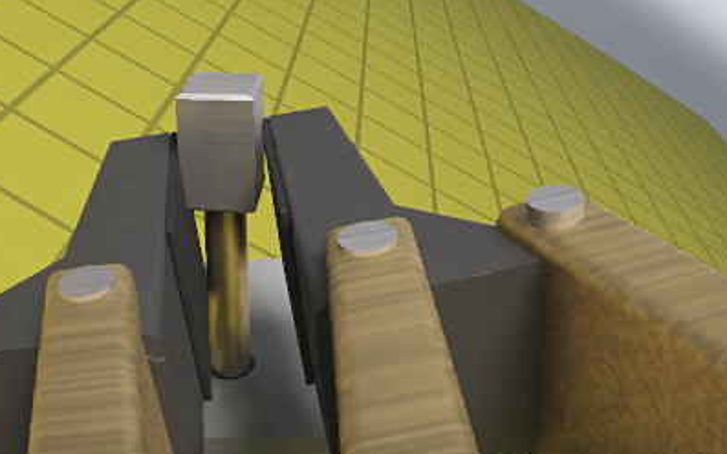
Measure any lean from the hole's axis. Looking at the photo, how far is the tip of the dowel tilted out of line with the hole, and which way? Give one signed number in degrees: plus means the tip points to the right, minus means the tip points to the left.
-7°

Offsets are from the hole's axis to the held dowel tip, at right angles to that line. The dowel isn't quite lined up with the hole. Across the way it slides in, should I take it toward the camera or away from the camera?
away

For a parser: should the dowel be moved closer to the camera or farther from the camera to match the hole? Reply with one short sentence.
It should be moved farther from the camera.

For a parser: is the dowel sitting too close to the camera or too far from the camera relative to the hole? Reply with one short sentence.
It is too close to the camera.
